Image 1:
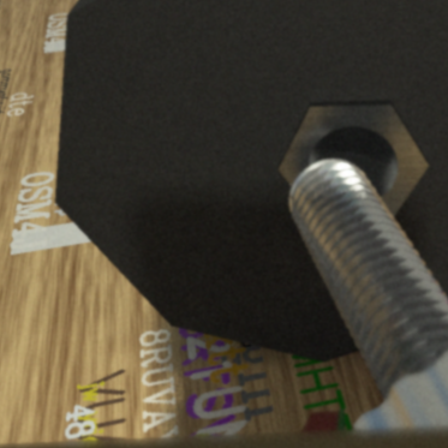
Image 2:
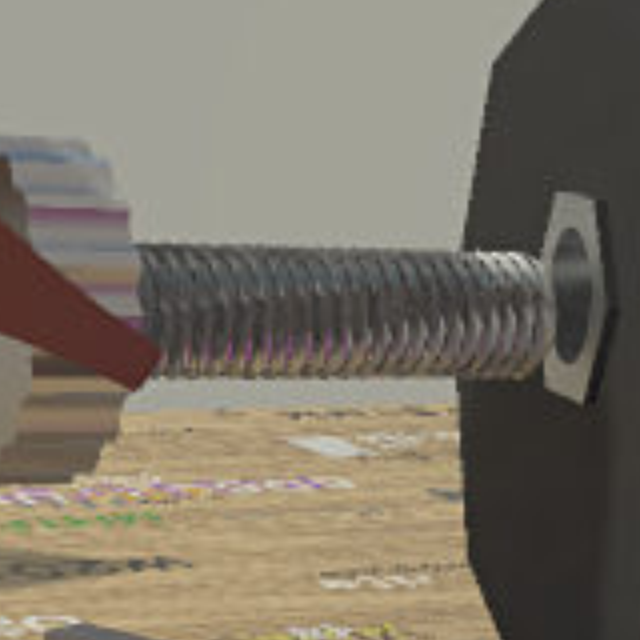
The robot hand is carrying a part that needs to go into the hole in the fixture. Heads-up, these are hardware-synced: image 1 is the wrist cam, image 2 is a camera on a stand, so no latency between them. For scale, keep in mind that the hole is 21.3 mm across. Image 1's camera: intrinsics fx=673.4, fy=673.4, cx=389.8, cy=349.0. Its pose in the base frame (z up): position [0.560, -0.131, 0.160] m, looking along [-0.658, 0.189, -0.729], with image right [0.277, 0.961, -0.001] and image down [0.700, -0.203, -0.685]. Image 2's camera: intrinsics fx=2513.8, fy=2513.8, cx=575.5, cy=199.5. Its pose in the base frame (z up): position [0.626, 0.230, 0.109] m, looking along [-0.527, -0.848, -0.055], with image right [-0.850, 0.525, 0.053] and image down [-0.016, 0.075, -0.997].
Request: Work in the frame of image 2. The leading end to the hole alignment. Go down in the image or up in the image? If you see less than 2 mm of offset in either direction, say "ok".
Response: Up

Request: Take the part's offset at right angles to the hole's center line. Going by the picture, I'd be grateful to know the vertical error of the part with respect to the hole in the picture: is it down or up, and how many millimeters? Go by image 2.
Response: Down, 3.2 mm

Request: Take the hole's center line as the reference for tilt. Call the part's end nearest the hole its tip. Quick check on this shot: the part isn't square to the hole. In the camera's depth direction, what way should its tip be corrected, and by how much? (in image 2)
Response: Toward the camera, 18°

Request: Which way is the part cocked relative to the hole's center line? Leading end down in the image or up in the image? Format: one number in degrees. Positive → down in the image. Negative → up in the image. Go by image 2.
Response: 0

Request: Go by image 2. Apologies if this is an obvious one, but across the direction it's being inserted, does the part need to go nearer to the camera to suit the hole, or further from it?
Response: nearer

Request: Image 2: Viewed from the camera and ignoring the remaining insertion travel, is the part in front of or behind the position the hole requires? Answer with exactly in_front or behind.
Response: behind
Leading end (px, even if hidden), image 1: (327, 195)
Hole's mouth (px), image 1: (353, 167)
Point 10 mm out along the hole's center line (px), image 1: (354, 191)
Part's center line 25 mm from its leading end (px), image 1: (362, 254)
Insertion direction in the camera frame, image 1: [-0.05, -0.73, 0.68]
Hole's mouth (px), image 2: (569, 295)
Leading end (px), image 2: (522, 315)
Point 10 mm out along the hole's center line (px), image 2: (507, 294)
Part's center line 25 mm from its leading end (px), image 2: (388, 313)
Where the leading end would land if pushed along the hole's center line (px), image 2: (555, 315)
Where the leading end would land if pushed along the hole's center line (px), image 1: (328, 182)

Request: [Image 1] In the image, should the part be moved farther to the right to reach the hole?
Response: Yes

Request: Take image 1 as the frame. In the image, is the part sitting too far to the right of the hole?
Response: No

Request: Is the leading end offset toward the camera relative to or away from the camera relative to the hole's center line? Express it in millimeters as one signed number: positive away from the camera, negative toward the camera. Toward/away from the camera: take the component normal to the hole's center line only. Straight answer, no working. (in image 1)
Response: 4.2
